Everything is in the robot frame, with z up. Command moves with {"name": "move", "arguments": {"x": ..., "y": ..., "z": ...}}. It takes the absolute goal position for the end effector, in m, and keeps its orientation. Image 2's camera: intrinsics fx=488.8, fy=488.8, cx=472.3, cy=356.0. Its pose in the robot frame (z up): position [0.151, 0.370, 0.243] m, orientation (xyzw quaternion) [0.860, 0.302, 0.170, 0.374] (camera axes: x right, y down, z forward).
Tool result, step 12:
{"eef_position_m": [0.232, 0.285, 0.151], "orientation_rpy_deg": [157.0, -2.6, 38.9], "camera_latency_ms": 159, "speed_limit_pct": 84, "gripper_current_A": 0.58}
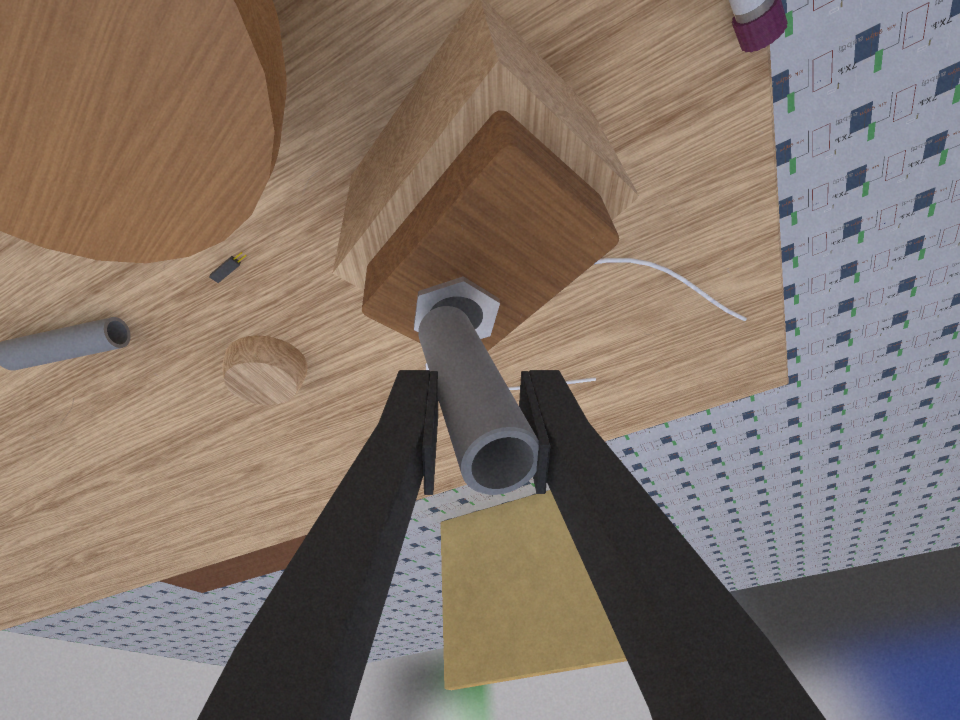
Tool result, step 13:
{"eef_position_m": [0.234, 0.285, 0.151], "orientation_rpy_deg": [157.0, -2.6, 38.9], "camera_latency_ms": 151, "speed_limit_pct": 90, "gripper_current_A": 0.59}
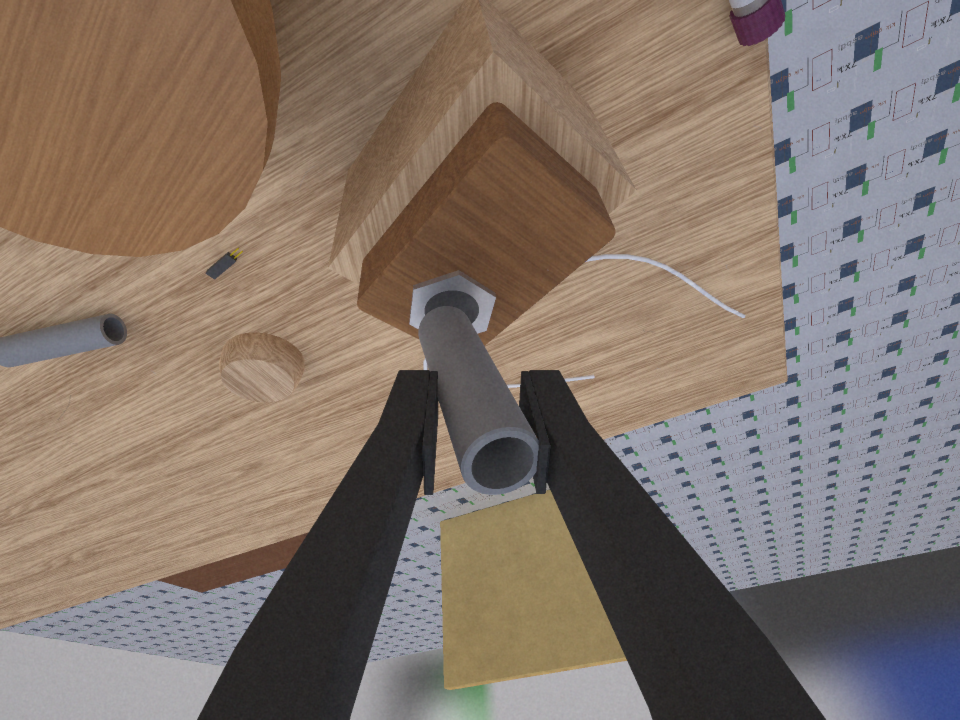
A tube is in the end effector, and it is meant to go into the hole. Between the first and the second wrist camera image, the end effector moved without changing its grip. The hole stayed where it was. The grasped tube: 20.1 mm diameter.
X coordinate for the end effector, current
0.234

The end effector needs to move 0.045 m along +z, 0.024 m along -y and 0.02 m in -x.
{"name": "move", "arguments": {"x": 0.214, "y": 0.261, "z": 0.196}}
